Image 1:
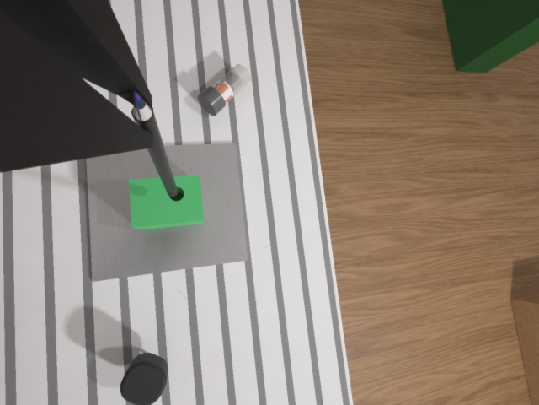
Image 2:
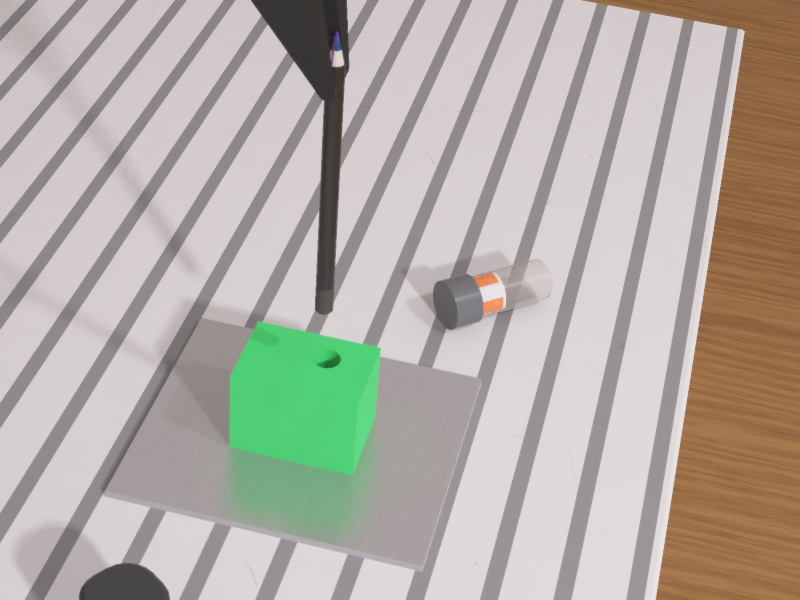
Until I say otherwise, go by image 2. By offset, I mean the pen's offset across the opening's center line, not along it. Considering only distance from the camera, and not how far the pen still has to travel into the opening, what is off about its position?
It is too close to the camera
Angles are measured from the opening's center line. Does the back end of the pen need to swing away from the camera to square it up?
No
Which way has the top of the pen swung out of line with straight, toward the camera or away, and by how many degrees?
Away from the camera, 6°
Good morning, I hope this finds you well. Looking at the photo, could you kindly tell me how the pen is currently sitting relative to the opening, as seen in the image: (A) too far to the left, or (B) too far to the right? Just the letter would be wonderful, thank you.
A
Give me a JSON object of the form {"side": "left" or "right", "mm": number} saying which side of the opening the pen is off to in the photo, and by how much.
{"side": "left", "mm": 2.4}
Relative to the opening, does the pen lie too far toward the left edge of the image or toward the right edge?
It lies too far toward the left edge.
